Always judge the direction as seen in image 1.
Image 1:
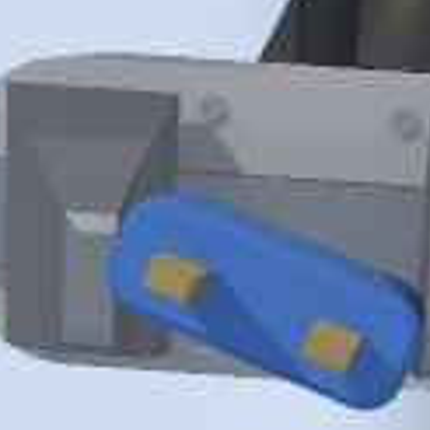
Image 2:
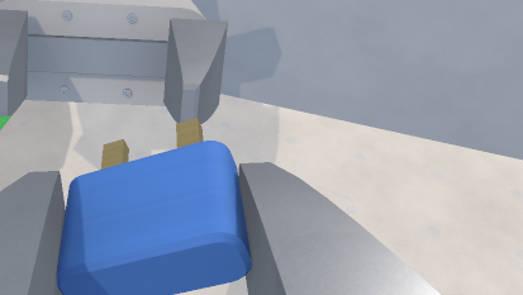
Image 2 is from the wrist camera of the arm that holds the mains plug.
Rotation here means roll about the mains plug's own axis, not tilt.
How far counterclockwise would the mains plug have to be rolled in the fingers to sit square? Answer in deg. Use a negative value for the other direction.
19
